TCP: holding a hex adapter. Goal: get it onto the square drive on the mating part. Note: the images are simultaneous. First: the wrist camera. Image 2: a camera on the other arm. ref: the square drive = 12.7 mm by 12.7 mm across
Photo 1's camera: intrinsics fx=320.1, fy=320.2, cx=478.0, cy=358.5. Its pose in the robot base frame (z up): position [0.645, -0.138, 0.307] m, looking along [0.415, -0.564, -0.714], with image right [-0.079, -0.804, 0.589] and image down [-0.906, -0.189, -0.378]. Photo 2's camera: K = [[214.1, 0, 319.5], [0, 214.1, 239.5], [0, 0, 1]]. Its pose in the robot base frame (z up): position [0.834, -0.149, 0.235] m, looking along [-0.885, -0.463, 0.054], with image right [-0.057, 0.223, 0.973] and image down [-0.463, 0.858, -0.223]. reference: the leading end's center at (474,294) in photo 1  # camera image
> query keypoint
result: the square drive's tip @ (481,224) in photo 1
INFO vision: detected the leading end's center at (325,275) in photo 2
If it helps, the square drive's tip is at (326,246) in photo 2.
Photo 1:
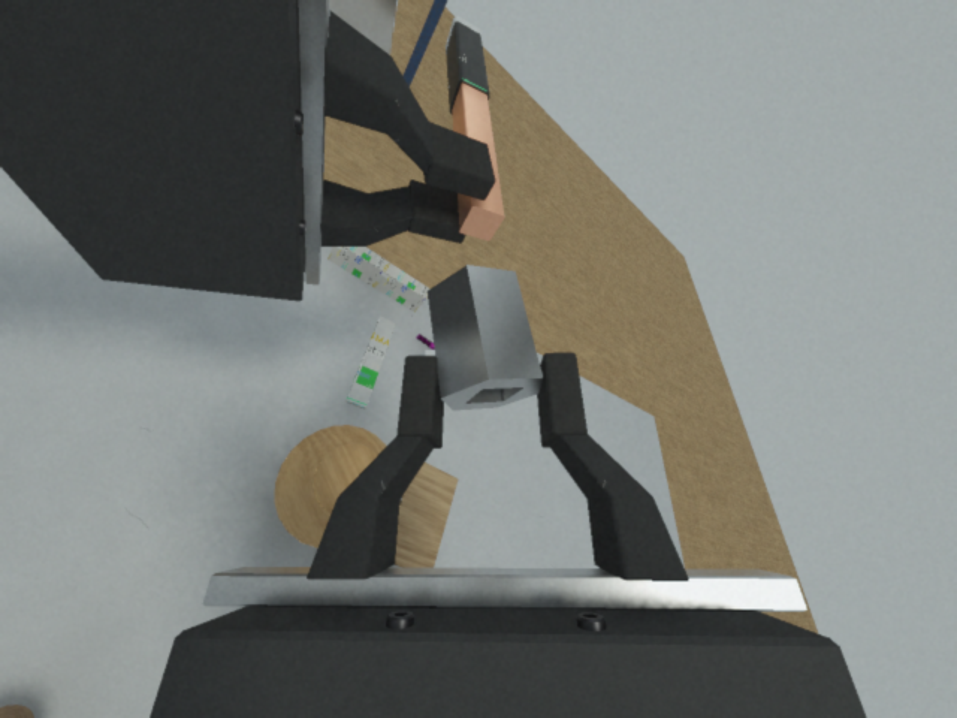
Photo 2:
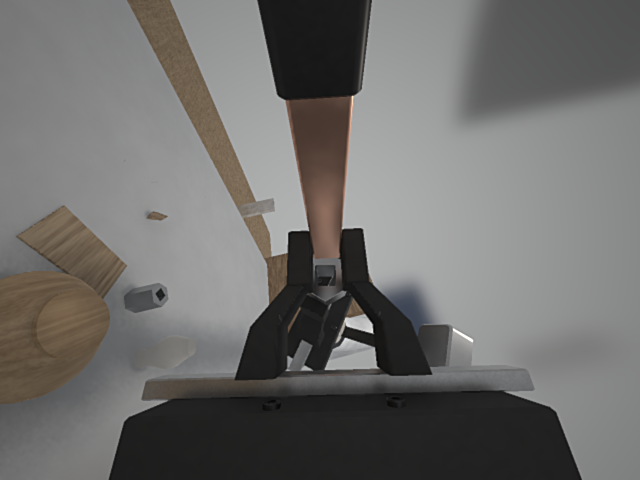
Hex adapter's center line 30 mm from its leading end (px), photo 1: (491,382)
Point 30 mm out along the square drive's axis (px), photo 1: (488,292)
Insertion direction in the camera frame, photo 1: [-0.07, -0.91, 0.41]
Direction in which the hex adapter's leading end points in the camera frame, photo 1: [-0.17, -0.91, 0.37]
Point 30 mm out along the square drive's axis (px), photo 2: (327,267)
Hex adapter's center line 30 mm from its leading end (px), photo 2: (326,284)
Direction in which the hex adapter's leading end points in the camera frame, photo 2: [-0.05, -0.37, -0.93]
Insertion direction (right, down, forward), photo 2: [-0.05, -0.47, -0.88]
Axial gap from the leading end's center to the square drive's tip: 31 mm
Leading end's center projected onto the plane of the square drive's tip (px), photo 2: (323,255)
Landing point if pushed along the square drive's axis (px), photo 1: (468,223)
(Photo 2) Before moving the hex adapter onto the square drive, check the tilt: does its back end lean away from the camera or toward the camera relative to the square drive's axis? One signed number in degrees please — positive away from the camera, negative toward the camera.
5.9
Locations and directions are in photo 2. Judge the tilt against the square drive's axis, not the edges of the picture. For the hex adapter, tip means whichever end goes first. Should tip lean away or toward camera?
away
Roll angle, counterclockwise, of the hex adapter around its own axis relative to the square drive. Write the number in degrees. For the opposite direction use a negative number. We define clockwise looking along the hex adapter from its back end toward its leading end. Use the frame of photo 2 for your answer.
2.4
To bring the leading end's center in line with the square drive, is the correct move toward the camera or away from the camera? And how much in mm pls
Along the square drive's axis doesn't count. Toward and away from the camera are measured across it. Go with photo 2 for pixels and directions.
Away, 5 mm
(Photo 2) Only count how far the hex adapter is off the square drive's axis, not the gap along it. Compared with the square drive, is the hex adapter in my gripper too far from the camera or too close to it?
It's too close to the camera.
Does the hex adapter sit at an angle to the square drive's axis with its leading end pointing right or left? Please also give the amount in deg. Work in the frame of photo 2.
Left, 0.7°
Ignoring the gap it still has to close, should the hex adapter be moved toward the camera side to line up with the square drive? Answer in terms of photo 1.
No
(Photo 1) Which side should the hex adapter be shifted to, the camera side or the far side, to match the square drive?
The far side, 1 mm.
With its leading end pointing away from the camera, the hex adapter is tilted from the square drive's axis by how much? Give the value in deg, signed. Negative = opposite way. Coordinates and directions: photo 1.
-2.3
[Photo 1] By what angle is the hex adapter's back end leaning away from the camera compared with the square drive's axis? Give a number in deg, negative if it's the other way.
2.3
